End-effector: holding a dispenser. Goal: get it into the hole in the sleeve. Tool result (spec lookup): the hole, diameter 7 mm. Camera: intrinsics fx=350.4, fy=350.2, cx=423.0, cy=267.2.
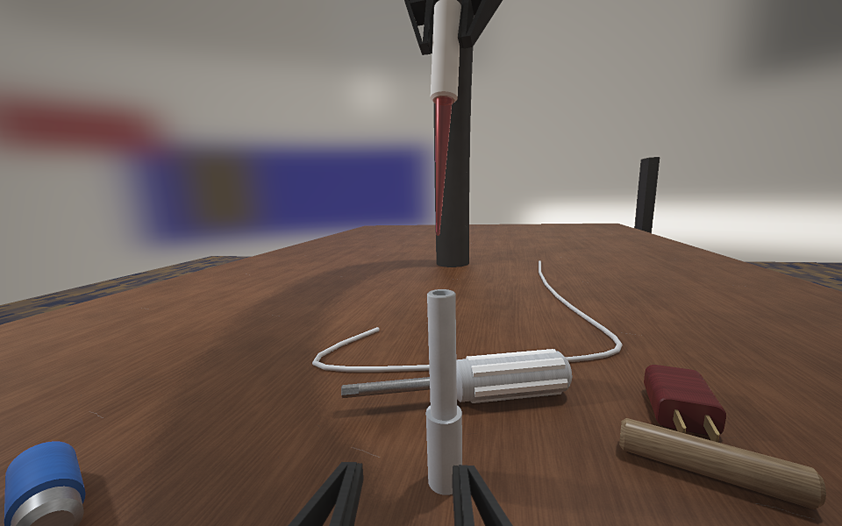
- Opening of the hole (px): [441, 292]
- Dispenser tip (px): [437, 235]
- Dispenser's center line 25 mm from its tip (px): [440, 169]
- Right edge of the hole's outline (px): [450, 292]
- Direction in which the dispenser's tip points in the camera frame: [-0.04, 1.00, 0.01]
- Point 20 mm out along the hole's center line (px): [440, 241]
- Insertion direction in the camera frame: [0.03, 0.98, 0.21]
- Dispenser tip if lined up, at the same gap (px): [440, 236]
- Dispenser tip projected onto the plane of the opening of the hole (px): [439, 290]
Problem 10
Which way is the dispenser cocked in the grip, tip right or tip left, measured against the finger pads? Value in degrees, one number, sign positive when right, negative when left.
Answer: -0.4
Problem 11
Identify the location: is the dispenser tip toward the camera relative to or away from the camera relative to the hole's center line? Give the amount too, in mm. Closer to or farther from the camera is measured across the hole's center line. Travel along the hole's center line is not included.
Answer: 2.9 mm away
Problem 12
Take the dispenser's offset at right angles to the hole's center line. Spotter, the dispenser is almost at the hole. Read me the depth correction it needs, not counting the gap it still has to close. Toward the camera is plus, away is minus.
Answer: +2.9 mm
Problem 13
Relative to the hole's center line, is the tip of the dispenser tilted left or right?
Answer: Left
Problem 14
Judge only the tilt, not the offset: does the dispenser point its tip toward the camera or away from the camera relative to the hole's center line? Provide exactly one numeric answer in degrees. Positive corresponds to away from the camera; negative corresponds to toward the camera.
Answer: -11.9
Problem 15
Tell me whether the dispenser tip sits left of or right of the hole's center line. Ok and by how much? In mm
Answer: 0.8 mm left
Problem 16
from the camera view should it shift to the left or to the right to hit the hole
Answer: to the right
